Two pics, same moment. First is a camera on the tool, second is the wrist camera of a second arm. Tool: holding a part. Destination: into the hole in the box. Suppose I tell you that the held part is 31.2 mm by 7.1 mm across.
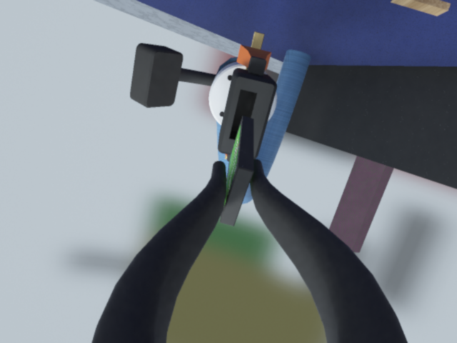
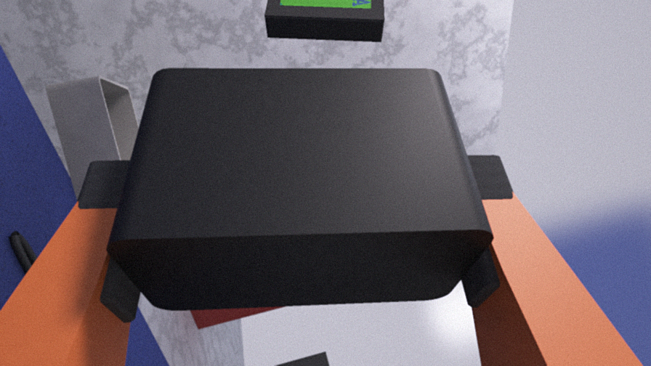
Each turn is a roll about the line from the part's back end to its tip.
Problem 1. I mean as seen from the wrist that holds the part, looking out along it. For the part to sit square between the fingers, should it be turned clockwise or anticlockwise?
Anticlockwise
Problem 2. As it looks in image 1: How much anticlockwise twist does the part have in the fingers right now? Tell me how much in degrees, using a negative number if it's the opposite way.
-18.4
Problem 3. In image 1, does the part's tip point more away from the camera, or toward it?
Away
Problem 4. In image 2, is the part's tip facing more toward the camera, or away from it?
Toward
